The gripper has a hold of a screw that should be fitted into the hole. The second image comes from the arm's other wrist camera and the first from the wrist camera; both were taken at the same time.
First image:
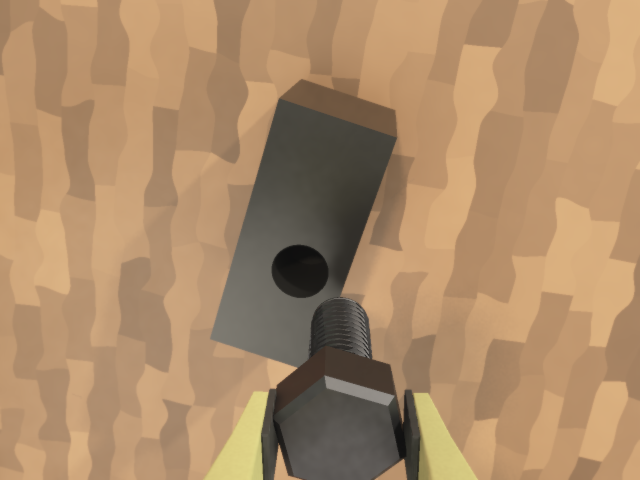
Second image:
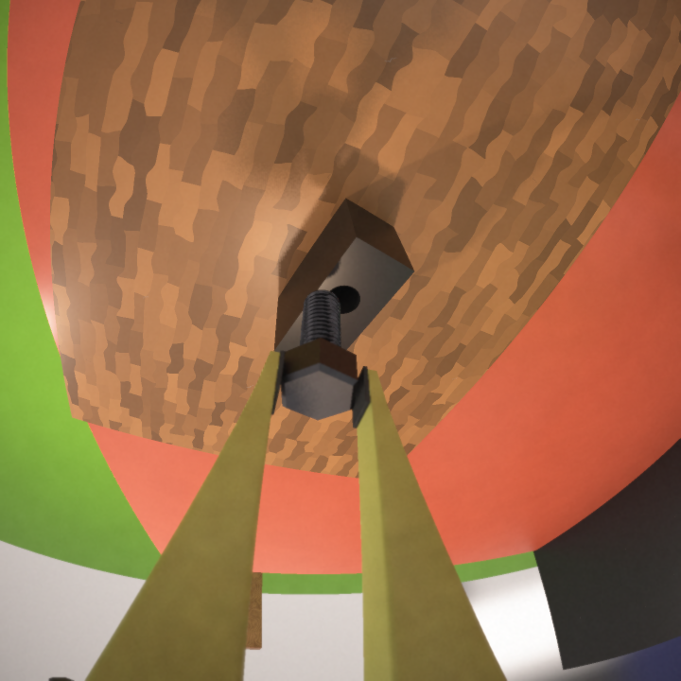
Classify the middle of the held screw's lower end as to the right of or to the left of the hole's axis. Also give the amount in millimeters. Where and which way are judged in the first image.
14 mm right
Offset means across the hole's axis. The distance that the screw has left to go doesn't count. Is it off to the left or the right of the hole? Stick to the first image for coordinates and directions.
right
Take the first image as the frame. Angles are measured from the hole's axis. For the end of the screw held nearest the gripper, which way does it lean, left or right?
right
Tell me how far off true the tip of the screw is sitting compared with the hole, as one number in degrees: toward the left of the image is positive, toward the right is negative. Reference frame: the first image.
4°
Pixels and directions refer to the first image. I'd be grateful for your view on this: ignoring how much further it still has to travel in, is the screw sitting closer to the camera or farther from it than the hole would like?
farther
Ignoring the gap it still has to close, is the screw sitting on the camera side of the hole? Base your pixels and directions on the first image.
No
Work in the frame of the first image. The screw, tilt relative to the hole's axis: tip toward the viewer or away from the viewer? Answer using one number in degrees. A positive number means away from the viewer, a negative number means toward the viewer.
1
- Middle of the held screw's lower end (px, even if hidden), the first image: (340, 321)
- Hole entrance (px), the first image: (299, 271)
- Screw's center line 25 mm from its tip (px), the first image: (340, 369)
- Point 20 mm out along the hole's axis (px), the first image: (290, 300)
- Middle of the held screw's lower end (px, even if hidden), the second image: (322, 304)
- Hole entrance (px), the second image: (343, 300)
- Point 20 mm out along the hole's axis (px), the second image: (346, 326)
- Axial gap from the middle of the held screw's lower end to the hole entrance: 17 mm
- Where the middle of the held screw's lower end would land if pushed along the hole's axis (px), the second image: (320, 282)
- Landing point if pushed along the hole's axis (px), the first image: (343, 296)
